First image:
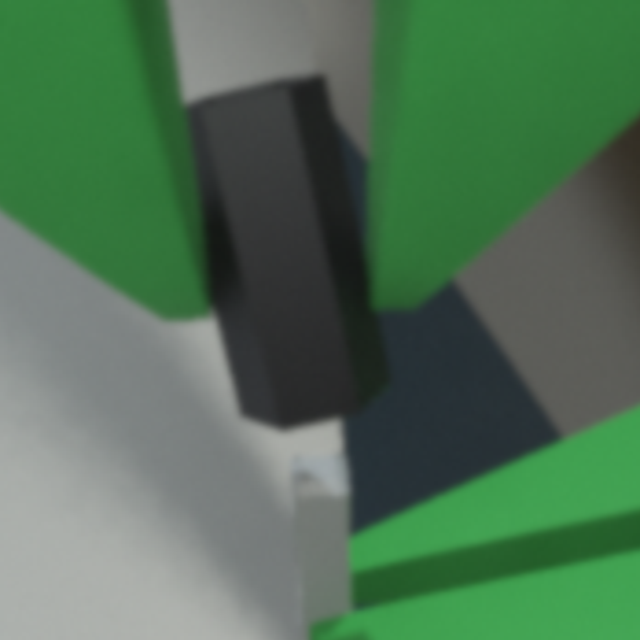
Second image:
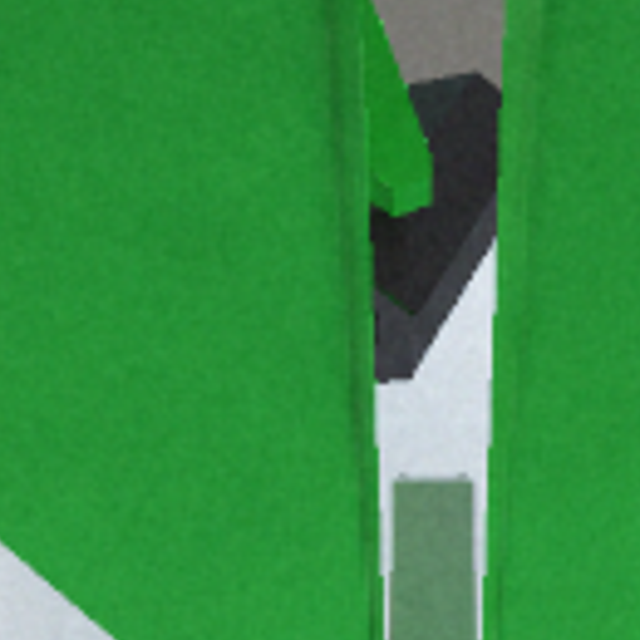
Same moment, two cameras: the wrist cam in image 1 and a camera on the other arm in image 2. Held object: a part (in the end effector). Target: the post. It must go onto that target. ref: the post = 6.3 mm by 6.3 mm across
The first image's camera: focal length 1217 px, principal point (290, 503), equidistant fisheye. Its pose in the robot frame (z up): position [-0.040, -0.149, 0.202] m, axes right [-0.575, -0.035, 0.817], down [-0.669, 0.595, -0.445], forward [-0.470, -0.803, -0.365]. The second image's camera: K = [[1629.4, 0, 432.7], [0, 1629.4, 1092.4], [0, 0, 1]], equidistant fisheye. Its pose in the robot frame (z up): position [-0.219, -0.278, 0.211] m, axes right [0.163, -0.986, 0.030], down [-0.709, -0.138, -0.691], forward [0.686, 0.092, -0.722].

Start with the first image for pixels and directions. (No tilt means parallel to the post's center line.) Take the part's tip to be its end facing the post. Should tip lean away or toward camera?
away
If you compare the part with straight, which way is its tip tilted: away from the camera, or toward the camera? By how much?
Toward the camera, 21 degrees
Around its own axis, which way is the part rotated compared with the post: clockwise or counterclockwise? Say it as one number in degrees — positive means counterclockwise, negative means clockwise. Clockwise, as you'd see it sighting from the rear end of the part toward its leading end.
+4
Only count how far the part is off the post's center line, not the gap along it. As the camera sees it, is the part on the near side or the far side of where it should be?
the near side
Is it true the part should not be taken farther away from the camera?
No
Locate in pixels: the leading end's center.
(316, 402)
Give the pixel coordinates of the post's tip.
(318, 468)
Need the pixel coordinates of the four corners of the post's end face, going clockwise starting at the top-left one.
(294, 453), (340, 451), (343, 483), (296, 486)
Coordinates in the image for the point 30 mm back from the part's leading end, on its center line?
(245, 101)
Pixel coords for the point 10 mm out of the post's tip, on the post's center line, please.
(316, 400)
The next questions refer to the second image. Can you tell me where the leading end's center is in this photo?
(338, 327)
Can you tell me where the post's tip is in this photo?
(433, 488)
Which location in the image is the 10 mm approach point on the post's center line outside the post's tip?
(433, 386)
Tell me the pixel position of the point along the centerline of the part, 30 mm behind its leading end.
(465, 139)
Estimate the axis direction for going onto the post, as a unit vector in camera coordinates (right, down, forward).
[0.00, 0.98, -0.20]
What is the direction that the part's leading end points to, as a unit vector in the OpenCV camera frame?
[-0.36, 0.87, -0.35]
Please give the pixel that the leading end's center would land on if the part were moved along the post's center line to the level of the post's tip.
(332, 490)
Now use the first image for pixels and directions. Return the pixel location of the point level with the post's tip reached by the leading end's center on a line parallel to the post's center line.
(321, 518)
